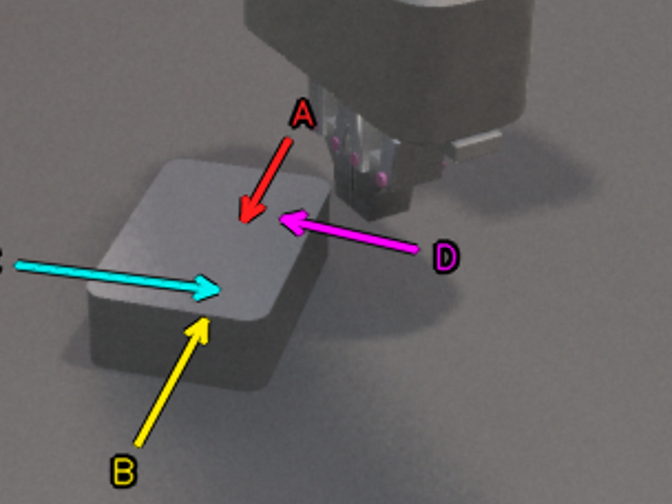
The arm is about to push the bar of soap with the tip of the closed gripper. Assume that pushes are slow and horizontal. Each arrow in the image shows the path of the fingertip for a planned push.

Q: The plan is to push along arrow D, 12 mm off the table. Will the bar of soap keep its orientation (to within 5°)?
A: No.
